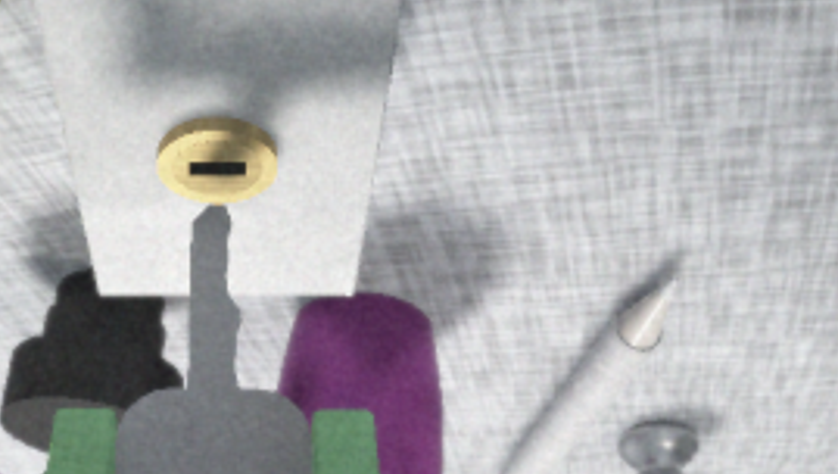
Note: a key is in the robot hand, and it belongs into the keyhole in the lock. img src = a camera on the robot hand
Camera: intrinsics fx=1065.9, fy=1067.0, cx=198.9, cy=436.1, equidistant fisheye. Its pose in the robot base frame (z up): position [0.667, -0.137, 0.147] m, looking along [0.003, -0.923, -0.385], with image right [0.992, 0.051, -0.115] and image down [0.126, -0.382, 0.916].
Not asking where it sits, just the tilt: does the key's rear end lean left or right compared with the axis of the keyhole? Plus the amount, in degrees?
0°

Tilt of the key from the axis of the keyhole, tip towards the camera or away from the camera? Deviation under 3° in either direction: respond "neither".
towards

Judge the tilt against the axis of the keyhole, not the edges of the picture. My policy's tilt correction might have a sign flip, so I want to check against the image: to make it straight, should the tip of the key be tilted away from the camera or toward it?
The tip should be tilted away from the camera.

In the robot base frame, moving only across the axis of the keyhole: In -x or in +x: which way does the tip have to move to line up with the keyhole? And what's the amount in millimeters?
-x, 0.4 mm

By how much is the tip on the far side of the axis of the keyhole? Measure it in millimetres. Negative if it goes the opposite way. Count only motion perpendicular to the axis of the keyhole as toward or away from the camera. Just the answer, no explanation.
4.5

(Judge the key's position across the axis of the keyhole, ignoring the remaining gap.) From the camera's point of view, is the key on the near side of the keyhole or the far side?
The far side.

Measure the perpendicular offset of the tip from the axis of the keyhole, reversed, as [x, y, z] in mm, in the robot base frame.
[-0.4, 4.5, 0.0]

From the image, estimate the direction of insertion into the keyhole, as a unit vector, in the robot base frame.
[-0.09, -0.01, -1.00]

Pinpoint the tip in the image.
(217, 208)

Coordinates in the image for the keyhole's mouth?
(217, 168)

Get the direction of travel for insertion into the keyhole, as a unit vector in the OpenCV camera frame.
[0.02, -0.92, 0.39]

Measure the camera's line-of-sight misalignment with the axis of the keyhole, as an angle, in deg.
53°

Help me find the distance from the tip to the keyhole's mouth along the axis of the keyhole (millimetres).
4.3 mm

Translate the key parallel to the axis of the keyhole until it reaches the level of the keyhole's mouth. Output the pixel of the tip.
(218, 186)

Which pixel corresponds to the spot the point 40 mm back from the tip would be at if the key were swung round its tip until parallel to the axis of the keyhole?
(214, 449)
